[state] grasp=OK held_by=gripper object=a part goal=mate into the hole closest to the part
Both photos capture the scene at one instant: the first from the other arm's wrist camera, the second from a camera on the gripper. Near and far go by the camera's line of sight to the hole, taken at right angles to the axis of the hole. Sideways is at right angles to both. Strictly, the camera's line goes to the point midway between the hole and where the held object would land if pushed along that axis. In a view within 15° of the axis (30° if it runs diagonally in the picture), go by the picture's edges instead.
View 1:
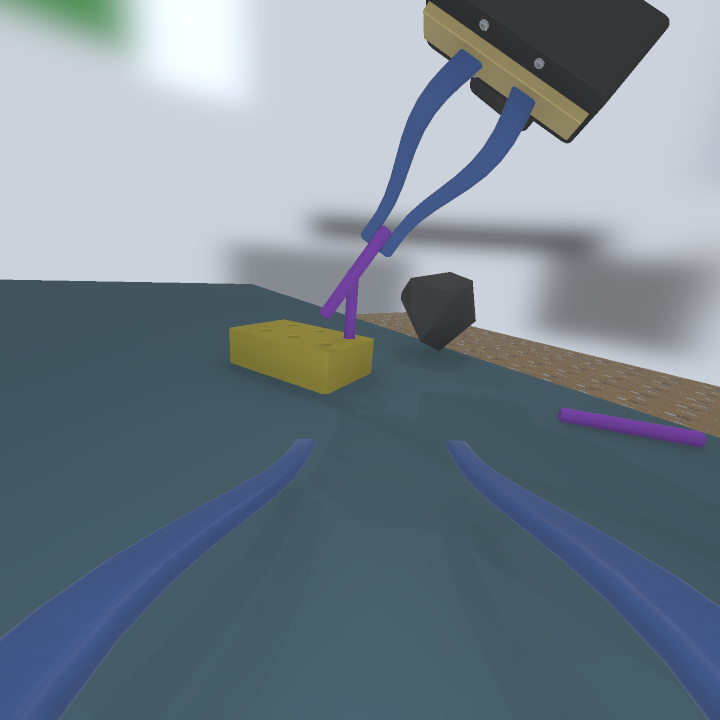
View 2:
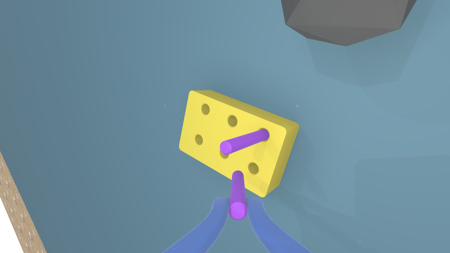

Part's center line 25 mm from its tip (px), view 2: [237, 185]
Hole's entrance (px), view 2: [252, 168]
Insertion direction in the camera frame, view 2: [0.57, -0.13, 0.81]
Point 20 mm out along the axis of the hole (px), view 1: [326, 315]
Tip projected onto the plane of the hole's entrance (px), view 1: [322, 343]

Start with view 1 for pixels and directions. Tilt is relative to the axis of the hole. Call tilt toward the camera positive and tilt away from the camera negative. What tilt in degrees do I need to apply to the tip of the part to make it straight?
+5.8°
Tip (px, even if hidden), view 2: [237, 175]

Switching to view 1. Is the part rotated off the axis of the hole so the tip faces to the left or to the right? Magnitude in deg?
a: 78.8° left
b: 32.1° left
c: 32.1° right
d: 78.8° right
b

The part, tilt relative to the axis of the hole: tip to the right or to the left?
Left
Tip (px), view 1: [323, 316]
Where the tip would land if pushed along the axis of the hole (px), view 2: [250, 168]
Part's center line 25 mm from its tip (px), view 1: [345, 286]
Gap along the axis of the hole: 0.0193 m
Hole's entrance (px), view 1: [325, 344]
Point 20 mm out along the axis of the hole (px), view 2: [239, 176]
